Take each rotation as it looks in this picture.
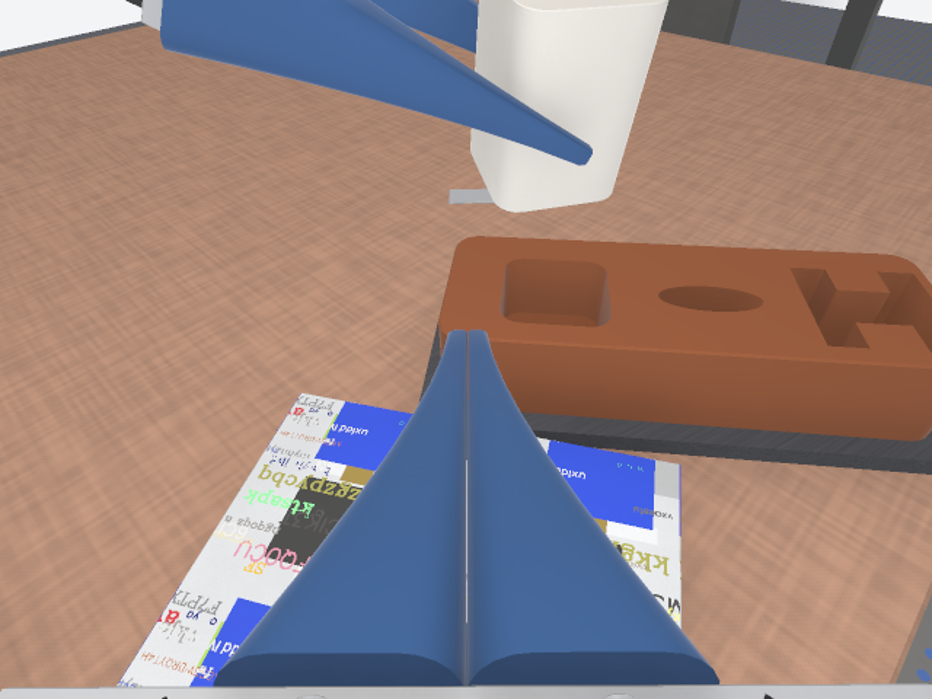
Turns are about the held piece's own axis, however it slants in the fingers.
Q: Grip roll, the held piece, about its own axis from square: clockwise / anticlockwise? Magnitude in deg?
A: anticlockwise, 21 degrees
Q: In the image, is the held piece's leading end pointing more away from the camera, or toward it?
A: away
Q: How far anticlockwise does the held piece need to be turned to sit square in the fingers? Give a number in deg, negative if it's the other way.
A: -21
